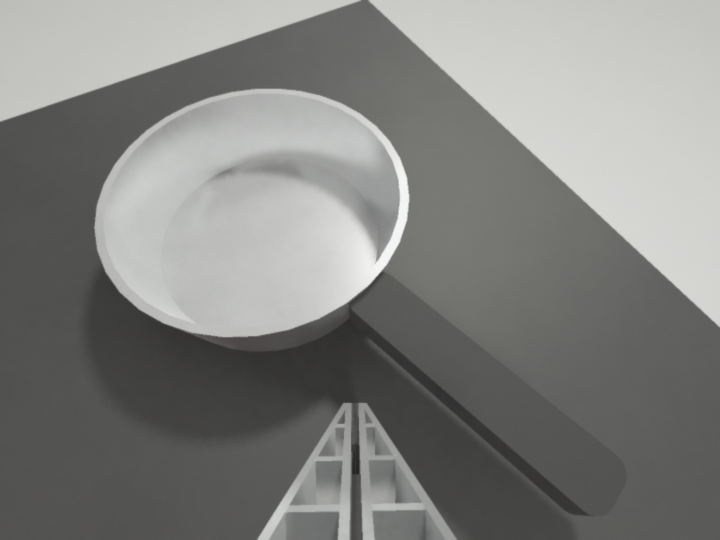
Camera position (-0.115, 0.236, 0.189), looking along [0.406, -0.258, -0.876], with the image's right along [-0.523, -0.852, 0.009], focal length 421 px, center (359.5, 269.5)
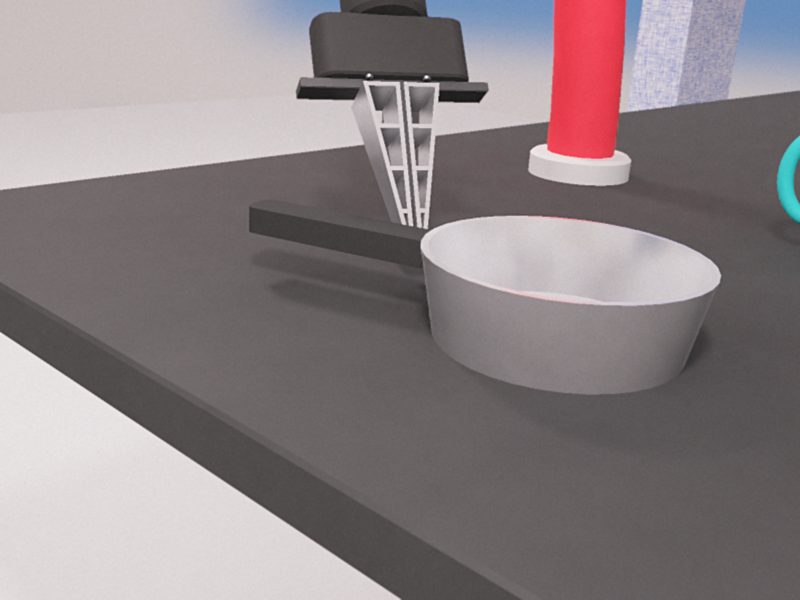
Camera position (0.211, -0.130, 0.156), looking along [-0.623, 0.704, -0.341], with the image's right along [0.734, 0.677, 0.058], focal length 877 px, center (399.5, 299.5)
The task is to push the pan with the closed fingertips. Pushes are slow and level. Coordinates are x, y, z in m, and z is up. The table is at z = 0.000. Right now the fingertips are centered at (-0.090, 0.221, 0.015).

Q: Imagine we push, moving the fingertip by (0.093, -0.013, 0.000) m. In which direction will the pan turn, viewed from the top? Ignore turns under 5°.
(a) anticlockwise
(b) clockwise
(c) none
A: c

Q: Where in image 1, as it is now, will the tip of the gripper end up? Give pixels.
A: (279, 234)

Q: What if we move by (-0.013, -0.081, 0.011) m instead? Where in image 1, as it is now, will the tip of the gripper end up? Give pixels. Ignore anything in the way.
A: (540, 332)

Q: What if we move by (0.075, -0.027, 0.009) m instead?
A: (320, 239)
